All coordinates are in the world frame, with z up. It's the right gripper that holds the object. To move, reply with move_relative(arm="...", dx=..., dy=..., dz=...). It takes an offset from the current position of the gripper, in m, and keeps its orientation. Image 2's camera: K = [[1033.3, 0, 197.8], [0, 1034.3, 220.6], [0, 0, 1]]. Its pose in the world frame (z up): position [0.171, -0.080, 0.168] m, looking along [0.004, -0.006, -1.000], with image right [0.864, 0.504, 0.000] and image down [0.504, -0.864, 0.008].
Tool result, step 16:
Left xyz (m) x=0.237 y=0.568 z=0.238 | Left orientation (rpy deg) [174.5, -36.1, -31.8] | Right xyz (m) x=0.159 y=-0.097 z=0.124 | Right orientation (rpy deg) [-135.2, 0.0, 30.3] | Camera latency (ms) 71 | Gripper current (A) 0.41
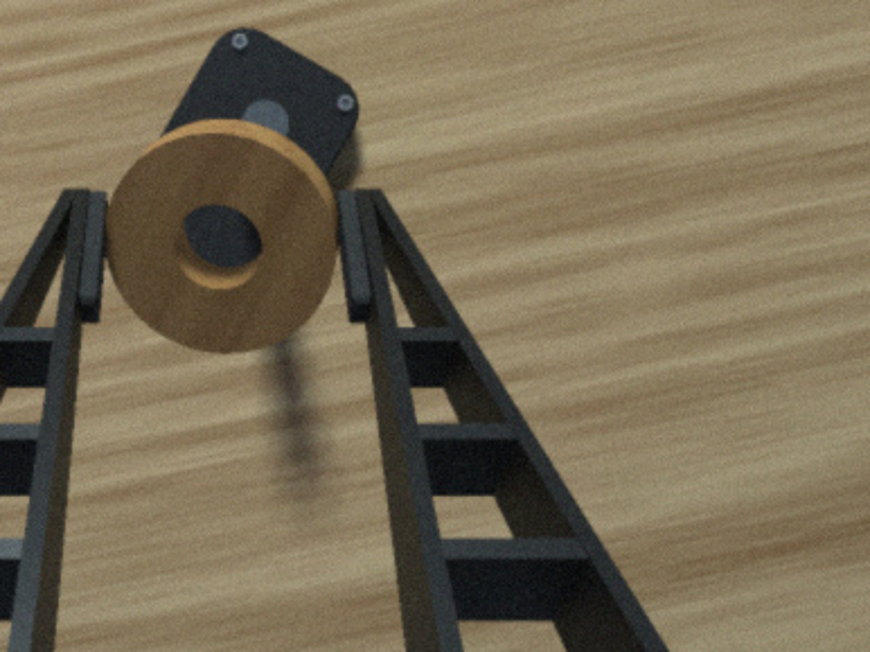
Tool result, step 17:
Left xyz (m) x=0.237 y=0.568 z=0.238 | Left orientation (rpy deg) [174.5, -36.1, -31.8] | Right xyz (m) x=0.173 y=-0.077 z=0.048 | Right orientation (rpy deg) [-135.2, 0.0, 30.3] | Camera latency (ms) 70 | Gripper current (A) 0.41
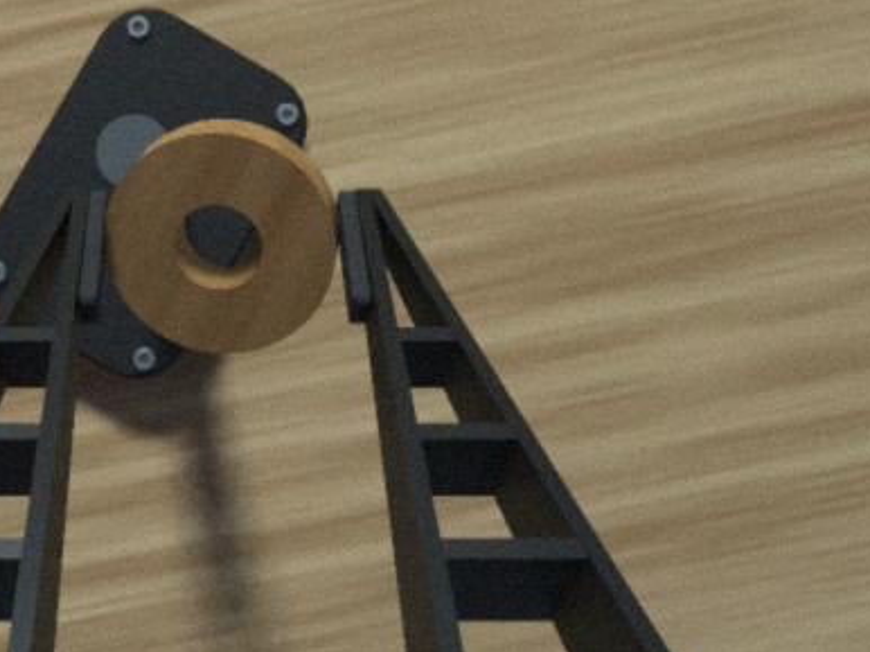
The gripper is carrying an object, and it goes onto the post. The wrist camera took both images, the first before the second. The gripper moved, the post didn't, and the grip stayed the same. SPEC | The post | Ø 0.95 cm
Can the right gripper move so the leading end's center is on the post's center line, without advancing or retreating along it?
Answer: move_relative(arm="right", dx=-0.015, dy=0.002, dz=0.000)
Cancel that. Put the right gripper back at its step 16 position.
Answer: move_relative(arm="right", dx=-0.014, dy=-0.020, dz=0.076)
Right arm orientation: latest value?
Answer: [-135.2, 0.0, 30.3]
